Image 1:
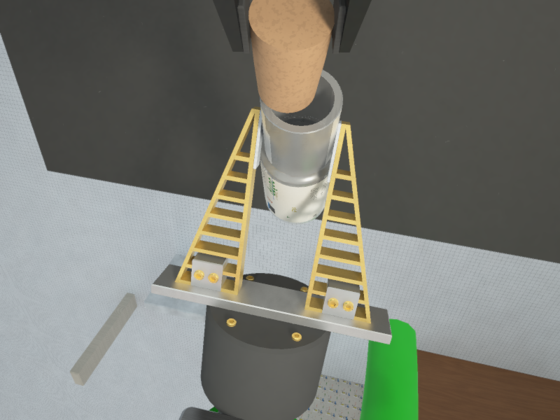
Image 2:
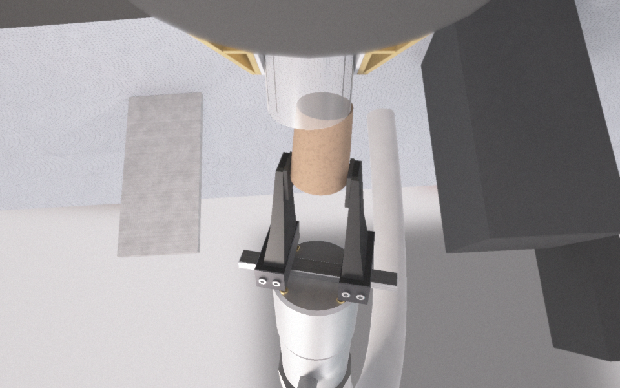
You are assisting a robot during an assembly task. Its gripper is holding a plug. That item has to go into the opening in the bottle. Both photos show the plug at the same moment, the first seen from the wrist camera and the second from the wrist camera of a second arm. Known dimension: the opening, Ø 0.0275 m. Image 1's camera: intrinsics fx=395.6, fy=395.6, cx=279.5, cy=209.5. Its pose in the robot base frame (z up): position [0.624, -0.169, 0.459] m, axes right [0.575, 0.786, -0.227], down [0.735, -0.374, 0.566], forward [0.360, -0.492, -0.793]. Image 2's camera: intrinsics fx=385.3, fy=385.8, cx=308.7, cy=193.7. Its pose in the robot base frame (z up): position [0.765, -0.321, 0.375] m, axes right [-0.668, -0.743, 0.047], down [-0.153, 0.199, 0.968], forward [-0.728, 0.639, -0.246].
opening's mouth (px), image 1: [301, 97]
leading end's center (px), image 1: [287, 87]
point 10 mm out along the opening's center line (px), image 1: [302, 81]
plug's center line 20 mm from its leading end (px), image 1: [289, 54]
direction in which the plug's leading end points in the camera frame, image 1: [-0.03, 0.32, 0.95]
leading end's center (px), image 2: [325, 105]
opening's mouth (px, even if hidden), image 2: [309, 107]
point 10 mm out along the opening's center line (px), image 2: [309, 127]
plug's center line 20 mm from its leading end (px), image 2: [321, 144]
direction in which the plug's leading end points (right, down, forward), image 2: [0.05, -0.75, -0.66]
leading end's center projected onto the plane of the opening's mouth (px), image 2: [325, 103]
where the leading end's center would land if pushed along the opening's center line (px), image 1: [287, 89]
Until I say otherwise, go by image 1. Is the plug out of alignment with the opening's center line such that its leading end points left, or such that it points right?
left
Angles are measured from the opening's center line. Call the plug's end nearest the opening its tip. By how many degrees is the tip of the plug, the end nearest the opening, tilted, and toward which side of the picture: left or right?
2° to the left
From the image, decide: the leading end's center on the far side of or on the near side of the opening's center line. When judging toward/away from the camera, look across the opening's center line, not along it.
far side
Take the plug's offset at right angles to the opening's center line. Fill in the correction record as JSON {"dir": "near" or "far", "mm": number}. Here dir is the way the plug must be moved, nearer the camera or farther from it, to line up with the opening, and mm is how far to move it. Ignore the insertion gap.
{"dir": "near", "mm": 4.0}
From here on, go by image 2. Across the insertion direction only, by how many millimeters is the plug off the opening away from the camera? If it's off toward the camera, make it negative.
+3.1 mm
